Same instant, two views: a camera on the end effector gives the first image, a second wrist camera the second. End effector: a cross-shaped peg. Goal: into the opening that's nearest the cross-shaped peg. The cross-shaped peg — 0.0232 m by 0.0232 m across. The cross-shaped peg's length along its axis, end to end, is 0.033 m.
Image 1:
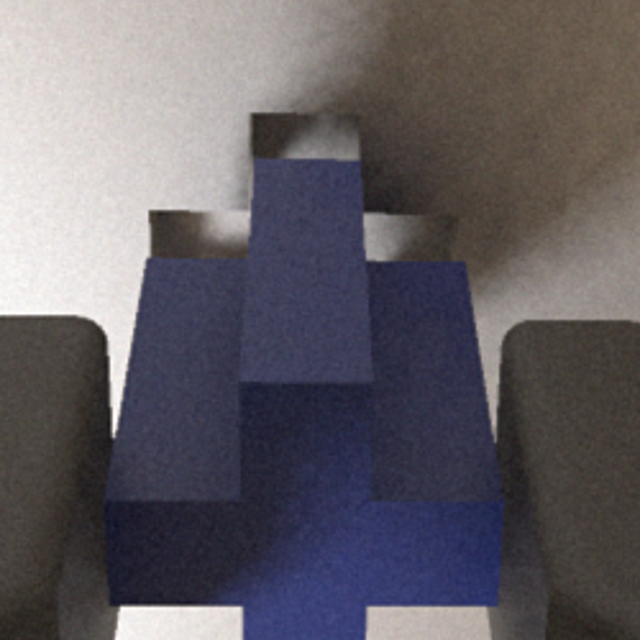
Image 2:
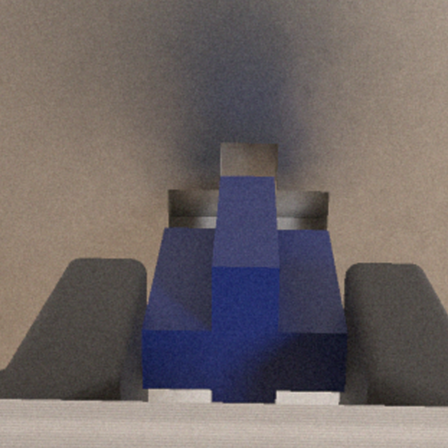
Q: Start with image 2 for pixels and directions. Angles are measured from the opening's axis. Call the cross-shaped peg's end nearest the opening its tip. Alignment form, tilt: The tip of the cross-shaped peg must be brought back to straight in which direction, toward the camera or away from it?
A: The tip must be brought back 9° toward the camera.
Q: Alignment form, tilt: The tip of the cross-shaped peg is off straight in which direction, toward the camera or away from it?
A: The tip is off straight by 9° away from the camera.
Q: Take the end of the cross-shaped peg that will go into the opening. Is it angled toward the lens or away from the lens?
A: Away from the lens
